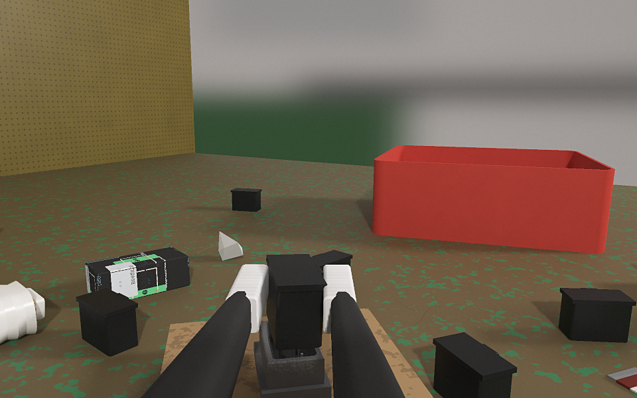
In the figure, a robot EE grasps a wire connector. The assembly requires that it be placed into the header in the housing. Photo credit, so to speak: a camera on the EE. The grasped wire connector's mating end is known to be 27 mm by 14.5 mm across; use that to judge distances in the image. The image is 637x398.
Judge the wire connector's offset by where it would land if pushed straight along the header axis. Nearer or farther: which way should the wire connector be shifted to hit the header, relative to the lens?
Farther

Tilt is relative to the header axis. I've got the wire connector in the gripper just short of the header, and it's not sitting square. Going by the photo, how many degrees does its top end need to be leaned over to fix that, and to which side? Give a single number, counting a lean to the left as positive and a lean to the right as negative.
2°

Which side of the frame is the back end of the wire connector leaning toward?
Right

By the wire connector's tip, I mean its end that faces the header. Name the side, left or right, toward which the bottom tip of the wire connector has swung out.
left

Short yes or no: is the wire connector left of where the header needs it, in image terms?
No

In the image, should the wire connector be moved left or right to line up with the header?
Left

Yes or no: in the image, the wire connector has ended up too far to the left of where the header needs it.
No

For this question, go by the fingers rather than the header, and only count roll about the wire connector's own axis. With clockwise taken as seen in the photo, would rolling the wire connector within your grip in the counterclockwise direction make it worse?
Yes

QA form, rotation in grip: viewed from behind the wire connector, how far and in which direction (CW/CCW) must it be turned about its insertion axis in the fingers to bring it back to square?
12° CW
